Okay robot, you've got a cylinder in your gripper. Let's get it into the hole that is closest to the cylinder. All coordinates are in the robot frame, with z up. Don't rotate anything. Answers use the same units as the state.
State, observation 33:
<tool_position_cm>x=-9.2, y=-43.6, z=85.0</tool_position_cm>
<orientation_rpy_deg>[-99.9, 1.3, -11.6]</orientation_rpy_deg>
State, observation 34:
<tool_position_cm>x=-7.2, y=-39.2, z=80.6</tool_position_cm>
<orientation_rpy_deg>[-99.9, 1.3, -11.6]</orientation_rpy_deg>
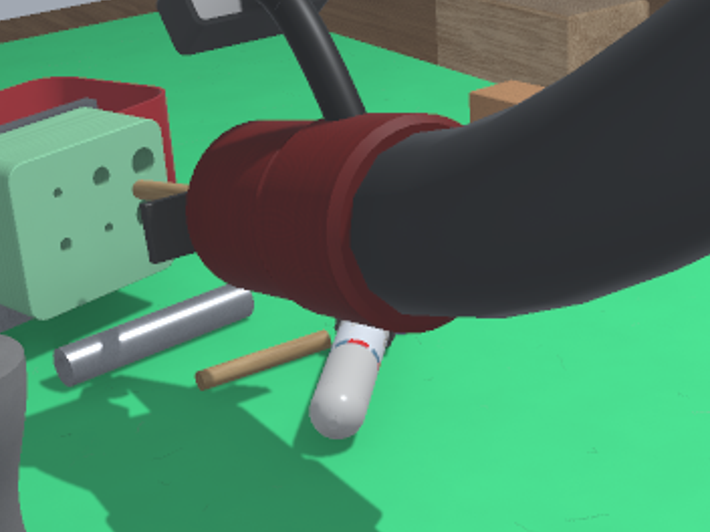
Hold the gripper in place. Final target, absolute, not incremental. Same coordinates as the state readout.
x=-7.2, y=-39.2, z=80.6
